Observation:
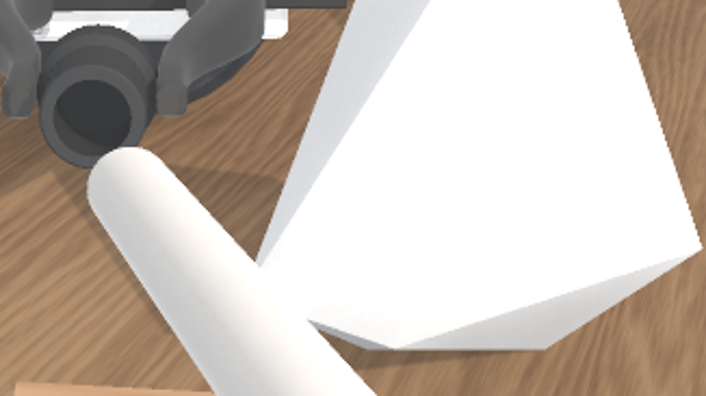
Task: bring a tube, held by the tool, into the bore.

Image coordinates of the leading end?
(129, 188)

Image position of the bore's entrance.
(92, 118)

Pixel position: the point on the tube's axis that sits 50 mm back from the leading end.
(213, 296)

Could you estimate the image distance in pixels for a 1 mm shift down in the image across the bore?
6.8

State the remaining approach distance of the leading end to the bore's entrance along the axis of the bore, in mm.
Hard to tell from nearly end-on: roughly 6 to 33 mm. A side view would help.

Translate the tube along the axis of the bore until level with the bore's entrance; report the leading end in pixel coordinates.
(134, 136)

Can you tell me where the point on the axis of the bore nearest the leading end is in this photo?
(81, 168)

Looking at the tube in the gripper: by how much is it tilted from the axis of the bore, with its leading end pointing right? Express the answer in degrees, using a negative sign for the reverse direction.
-12

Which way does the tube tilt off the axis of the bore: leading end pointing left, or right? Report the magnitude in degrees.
Left, 12°

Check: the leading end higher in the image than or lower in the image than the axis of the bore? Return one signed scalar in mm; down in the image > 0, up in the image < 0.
2.8

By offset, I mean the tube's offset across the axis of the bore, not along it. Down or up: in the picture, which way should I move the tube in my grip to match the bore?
up

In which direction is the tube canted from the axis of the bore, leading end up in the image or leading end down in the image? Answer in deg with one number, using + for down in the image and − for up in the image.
3

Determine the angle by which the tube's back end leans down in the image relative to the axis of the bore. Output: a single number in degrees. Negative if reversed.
-3

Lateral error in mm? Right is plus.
6.1 mm
